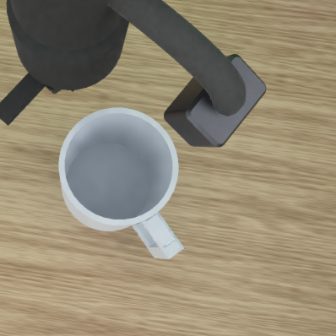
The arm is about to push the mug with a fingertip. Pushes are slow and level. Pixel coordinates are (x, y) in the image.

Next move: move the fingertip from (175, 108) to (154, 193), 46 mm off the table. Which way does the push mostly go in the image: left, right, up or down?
down

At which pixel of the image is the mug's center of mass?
(116, 184)

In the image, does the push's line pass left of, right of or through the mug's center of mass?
Right of it

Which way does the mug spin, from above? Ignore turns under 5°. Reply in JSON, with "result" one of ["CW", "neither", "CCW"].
{"result": "CW"}
